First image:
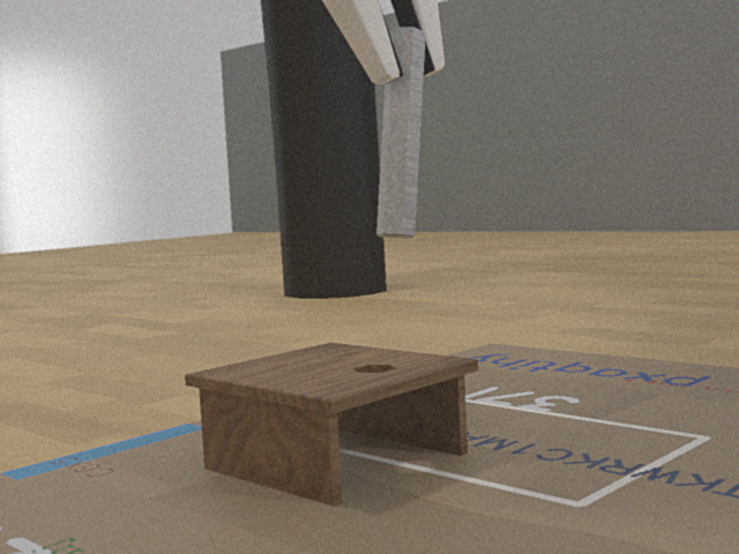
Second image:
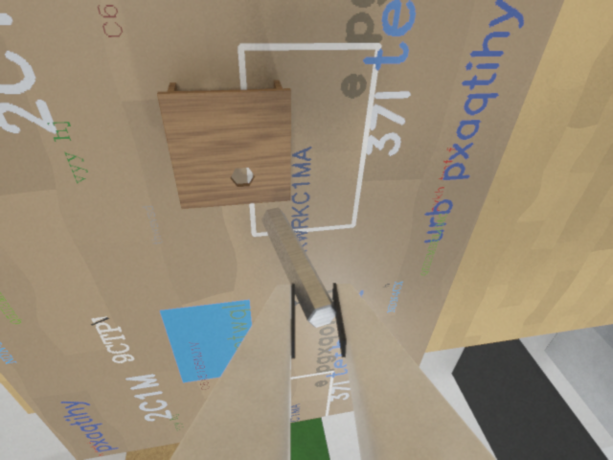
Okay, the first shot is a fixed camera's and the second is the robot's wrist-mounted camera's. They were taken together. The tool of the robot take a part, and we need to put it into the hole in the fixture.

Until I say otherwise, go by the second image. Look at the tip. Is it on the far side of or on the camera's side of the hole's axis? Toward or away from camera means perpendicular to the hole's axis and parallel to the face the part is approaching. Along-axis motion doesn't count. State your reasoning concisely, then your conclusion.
The second image: tip at (272, 216), hole at (242, 177)
The first image: tip at (395, 237), hole at (374, 368)
Let g be the gap along the axis, d the offset away from the second image's camera, and s the offset to the right in the second image
s ≈ 11.4 mm
In the second image it looks 18.1 mm out along the axis: 0.51 g + 0.86 d - 0.05 s = 18.1
In the first image it looks 36.5 mm out along the axis: 0.98 g - 0.13 d + 0.15 s = 36.5
Solving: g = 35.6 mm, d = 0.6 mm
Answer: Far side
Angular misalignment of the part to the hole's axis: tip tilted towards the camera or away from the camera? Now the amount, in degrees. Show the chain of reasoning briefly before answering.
Tip at (272, 216)
50 mm back along its center line: (313, 298)
If it were straight, that would be at (289, 304)
The difference has a component of 0.3 px towards the camera
At about 1.93 px/mm, that's 0.3 / 1.93 = 0.2 mm
Its tail end leans asin(0.2 / 50) = 0° that way
Answer: 0°
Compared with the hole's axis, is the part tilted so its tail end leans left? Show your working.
Tip at (272, 216)
50 mm back along its center line: (313, 298)
If it were straight, that would be at (289, 304)
The difference has a component of 24.7 px right
At about 2.94 px/mm, that's 24.7 / 2.94 = 8.4 mm
Its tail end leans asin(8.4 / 50) = 10° that way, so its tip points left
Answer: No
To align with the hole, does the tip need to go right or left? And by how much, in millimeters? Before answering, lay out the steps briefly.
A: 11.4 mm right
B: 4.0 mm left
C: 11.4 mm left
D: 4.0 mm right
Tip at (272, 216), hole at (242, 177)
Gap along the axis ≈ 35.5 mm
Pushed straight in, it lands at (265, 175)
Its miss has a component of 22.4 px right
Scale that way ≈ 1.97 px/mm
Offset = 22.4 / 1.97 = 11.4 mm
Answer: C
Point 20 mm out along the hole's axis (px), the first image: (370, 296)
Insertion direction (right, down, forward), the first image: [0.05, 0.99, 0.10]
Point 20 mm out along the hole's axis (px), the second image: (244, 199)
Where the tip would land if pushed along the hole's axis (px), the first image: (401, 361)
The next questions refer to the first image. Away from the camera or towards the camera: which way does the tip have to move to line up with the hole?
Towards
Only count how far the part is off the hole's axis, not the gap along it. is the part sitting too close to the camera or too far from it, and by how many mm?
too far from the camera, 8.4 mm
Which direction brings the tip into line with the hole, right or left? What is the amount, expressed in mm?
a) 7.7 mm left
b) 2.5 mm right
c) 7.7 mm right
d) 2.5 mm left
a
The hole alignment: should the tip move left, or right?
Left
